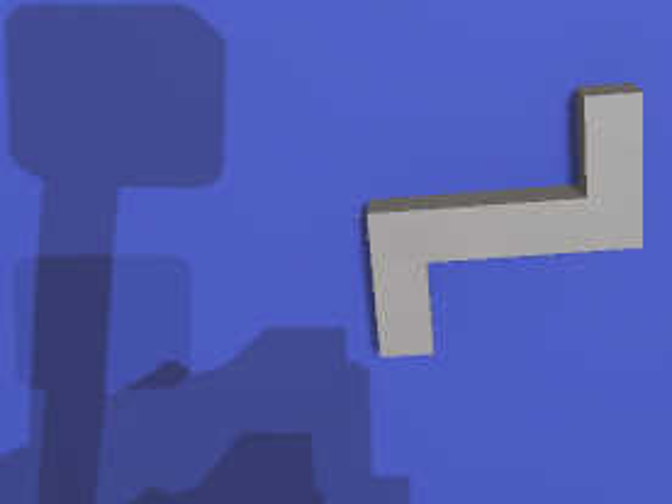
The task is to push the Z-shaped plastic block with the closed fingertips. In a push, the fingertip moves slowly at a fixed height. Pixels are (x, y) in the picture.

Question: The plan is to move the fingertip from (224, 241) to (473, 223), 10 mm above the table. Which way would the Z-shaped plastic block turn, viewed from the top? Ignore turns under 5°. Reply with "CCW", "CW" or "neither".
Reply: neither
